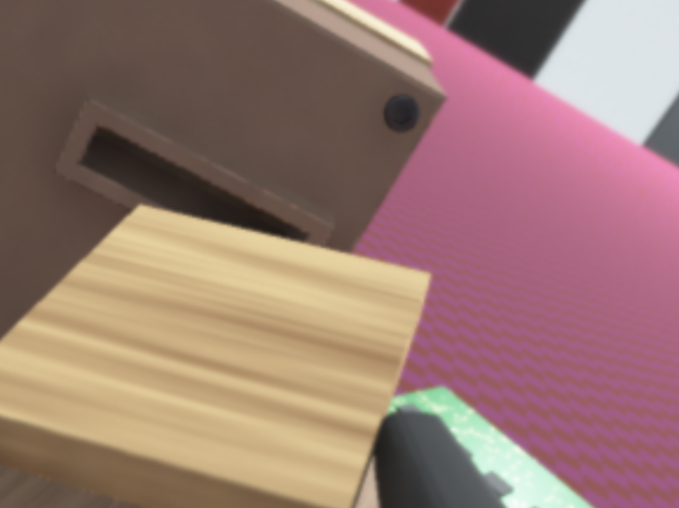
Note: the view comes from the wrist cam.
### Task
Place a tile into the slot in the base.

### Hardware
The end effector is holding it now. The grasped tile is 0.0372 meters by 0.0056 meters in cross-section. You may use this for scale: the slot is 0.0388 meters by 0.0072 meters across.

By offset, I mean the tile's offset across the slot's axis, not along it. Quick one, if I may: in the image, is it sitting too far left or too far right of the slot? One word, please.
right
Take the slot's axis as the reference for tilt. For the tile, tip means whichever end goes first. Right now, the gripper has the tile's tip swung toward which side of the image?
Right
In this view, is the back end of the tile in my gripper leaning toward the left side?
Yes
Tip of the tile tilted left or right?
Right
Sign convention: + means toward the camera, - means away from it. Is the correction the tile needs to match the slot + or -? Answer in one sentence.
The correction is -.
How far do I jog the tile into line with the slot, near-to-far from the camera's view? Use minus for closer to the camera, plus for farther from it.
+7 mm
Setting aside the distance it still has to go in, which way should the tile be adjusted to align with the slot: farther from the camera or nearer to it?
Farther
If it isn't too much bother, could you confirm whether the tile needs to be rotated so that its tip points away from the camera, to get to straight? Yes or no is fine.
Yes
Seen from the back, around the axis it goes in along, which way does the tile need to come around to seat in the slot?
Clockwise
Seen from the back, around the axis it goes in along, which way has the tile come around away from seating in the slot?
Counterclockwise
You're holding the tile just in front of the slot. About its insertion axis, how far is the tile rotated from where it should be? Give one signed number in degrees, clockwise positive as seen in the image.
-20°
